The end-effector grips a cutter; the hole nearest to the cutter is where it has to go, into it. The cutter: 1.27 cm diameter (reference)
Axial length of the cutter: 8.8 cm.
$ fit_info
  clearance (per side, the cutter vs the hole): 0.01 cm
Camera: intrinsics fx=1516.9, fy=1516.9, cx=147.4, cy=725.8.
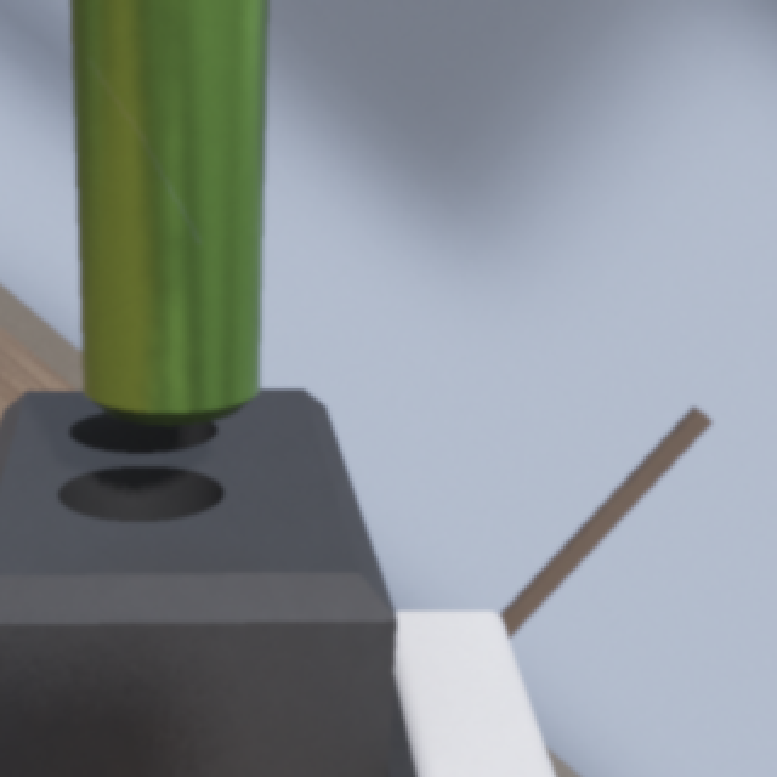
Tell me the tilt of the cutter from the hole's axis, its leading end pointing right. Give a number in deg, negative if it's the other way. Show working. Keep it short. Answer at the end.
Leading end at x=171, y=404
20 mm back along its center line: x=169, y=105
If it were straight, that would be at x=169, y=105
The difference has a component of 0.0 px right
At about 15.22 px/mm, that's 0.0 / 15.22 = 0.0 mm
Its tail end leans asin(0.0 / 20) = 0° that way
Answer: 0
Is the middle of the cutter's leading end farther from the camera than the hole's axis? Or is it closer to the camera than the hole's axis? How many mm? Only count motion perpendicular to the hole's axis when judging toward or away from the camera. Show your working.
Leading end at x=171, y=404, hole at x=141, y=492
Gap along the axis ≈ 8.4 mm
Pushed straight in, it lands at x=172, y=515
Its miss has a component of 22.9 px closer to the camera
Scale that way ≈ 4.52 px/mm
Offset = 22.9 / 4.52 = 5.1 mm
Answer: closer, 5.1 mm
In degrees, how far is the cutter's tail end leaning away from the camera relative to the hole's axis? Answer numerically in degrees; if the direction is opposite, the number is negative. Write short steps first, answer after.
Leading end at x=171, y=404
20 mm back along its center line: x=169, y=105
If it were straight, that would be at x=169, y=105
The difference has a component of 0.0 px closer to the camera
At about 1.73 px/mm, that's 0.0 / 1.73 = 0.0 mm
Its tail end leans asin(0.0 / 20) = 0° that way
Answer: 0
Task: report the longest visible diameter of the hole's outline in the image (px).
167 px
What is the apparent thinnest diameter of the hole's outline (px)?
56 px
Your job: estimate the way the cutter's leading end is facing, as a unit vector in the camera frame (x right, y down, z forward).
[0.01, 0.88, 0.47]
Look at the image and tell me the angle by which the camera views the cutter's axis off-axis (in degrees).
74°
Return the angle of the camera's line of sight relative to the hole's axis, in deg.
71°
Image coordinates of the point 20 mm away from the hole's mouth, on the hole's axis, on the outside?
x=137, y=225
